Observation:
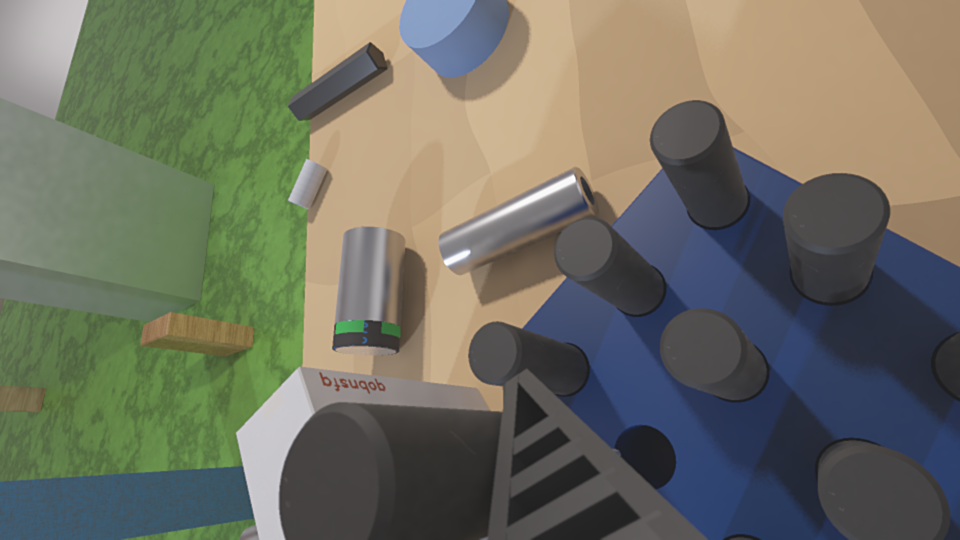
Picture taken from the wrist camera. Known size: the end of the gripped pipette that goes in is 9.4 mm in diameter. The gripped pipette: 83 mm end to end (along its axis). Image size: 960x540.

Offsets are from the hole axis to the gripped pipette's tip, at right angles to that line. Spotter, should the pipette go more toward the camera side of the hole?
No

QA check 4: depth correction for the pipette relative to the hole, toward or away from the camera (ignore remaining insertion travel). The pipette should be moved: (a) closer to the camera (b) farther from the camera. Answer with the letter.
b

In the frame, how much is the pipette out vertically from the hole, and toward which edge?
2 mm, toward the top edge

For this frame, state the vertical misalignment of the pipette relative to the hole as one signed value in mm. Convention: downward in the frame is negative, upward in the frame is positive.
+2 mm
